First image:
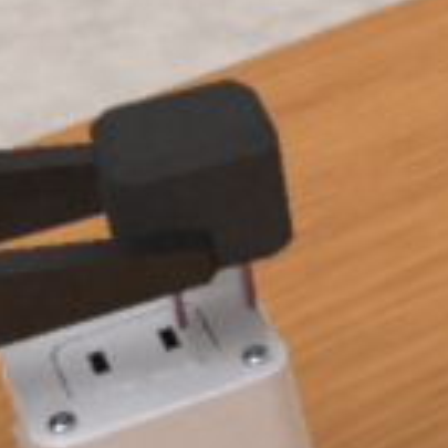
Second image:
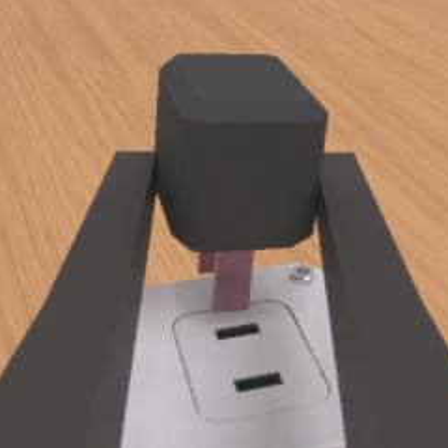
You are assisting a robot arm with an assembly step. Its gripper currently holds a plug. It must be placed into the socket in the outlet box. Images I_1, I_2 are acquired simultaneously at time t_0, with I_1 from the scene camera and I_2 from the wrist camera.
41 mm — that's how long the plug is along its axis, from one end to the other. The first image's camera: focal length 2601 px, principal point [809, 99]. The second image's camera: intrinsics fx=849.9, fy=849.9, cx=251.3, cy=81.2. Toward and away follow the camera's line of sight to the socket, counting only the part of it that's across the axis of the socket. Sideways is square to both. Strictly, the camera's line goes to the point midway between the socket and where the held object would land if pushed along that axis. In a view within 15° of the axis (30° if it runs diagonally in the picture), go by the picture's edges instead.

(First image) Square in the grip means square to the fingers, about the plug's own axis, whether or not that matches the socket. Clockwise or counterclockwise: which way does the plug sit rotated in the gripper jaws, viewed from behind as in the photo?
Counterclockwise
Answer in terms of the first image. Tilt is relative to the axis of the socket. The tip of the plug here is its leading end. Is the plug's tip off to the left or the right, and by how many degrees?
The left, 3.7°
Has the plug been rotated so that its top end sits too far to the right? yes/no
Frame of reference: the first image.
yes
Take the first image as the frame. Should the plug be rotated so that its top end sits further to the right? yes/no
no
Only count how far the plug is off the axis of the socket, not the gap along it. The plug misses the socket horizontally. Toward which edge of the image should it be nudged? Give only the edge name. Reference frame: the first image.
left
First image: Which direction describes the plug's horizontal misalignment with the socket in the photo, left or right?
Right
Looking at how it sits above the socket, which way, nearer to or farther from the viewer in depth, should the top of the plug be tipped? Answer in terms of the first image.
Away from the viewer
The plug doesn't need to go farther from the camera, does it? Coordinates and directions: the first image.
No, it doesn't.
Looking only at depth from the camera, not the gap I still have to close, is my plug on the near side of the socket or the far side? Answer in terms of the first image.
It's on the far side.
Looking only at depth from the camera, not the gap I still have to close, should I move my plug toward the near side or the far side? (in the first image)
Toward the near side.
